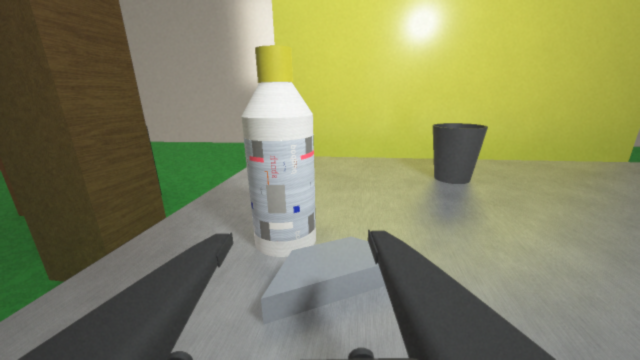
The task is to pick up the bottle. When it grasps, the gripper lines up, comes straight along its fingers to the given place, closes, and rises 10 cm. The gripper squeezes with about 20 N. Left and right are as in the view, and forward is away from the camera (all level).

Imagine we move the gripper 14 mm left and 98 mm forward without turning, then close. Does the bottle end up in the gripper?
No.

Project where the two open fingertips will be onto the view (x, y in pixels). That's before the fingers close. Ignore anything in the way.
(252, 176) and (330, 174)

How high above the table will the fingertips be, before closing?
70 mm
